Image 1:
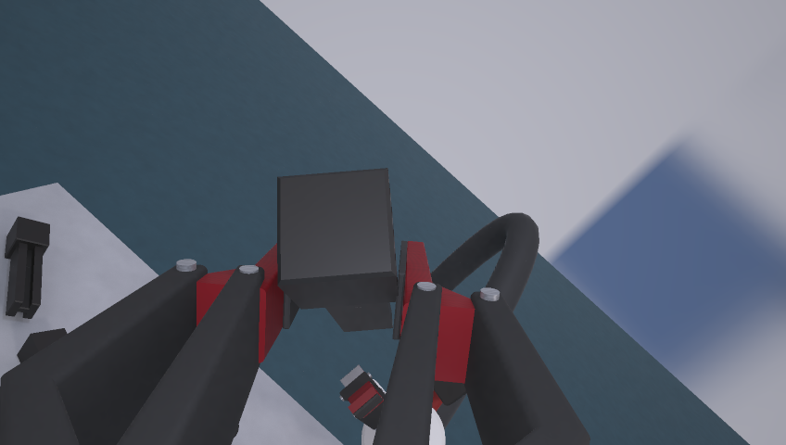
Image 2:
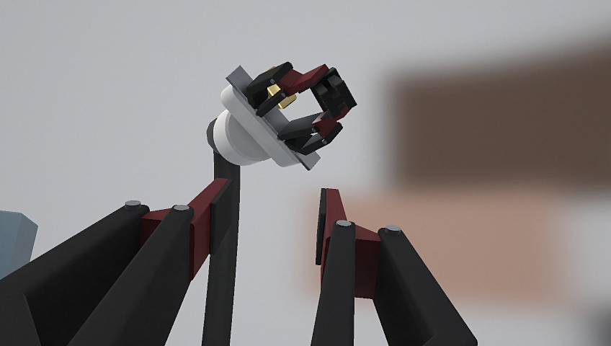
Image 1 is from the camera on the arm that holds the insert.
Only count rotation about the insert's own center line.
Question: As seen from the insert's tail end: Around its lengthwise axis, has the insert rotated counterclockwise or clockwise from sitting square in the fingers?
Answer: counterclockwise
